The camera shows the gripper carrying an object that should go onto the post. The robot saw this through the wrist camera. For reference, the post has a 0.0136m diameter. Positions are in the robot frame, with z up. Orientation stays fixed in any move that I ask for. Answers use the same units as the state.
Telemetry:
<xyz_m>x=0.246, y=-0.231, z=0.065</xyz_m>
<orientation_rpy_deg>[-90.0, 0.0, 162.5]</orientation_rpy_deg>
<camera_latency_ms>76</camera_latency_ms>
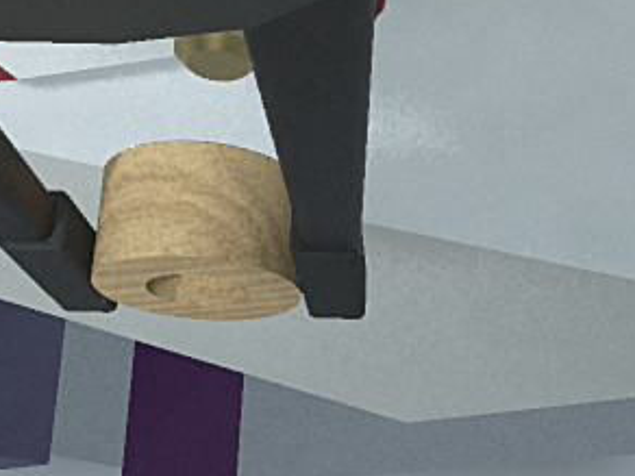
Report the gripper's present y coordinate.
-0.231
